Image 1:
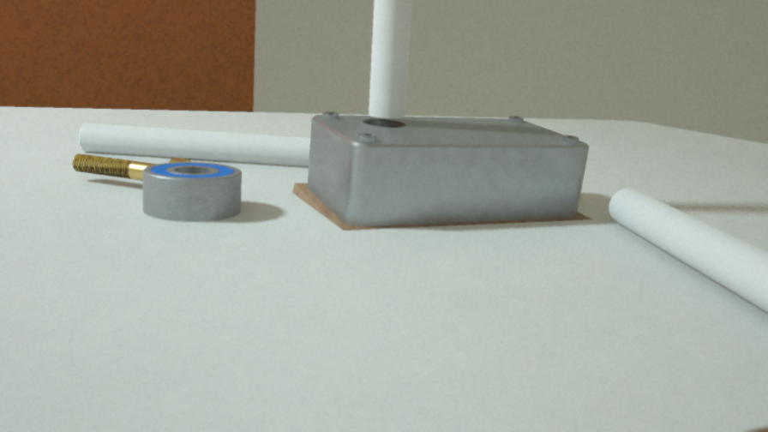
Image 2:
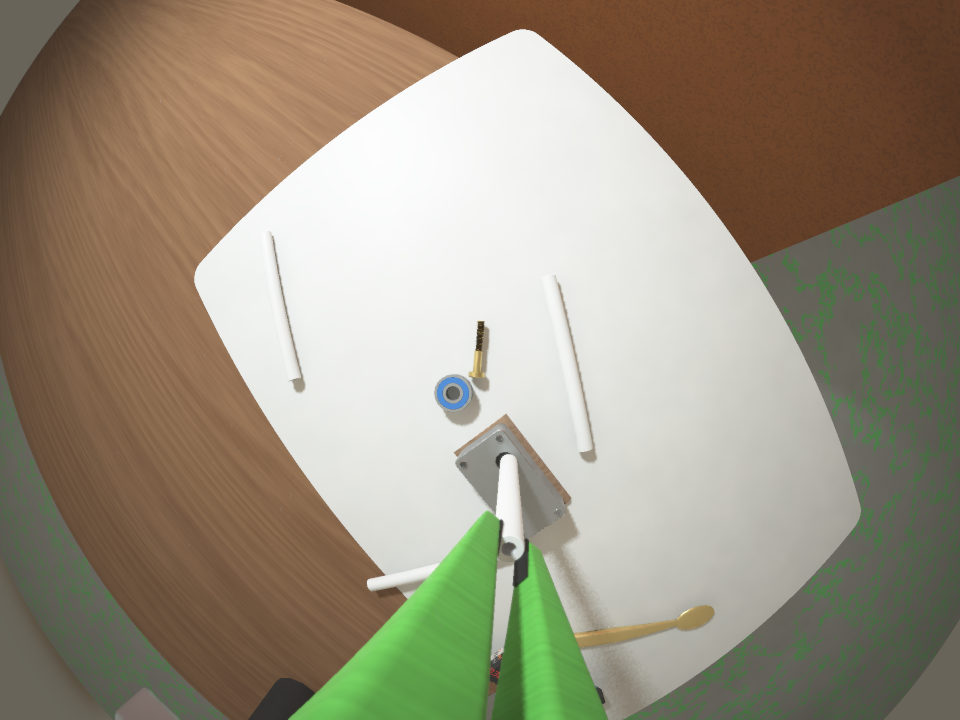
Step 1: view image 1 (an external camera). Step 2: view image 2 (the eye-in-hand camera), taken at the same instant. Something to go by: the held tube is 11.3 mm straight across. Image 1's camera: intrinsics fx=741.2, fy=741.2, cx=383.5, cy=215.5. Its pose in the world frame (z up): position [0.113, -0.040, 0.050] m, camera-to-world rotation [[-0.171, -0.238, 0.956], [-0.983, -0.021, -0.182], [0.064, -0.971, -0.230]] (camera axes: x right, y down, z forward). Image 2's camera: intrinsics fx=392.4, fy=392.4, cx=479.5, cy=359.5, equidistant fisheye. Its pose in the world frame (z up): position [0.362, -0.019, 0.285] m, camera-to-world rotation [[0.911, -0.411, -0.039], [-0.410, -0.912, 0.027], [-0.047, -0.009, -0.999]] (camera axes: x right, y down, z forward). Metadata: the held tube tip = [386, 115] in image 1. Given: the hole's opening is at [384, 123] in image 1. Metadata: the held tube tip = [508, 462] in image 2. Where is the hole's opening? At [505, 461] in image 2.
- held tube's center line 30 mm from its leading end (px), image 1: [392, 16]
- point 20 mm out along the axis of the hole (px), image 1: [390, 57]
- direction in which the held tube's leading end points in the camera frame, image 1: [-0.05, 0.97, 0.25]
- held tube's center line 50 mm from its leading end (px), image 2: [508, 484]
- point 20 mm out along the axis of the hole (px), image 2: [503, 470]
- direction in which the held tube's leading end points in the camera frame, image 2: [0.07, 0.01, 1.00]
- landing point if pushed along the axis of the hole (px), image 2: [508, 461]
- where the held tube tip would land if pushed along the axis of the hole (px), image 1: [386, 121]
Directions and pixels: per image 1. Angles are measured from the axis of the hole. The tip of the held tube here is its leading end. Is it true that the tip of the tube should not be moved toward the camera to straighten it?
Yes
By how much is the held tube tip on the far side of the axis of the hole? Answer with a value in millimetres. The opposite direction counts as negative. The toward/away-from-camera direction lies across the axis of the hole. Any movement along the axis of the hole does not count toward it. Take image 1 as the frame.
2
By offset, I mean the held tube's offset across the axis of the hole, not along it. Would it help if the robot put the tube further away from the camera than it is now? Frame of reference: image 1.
No
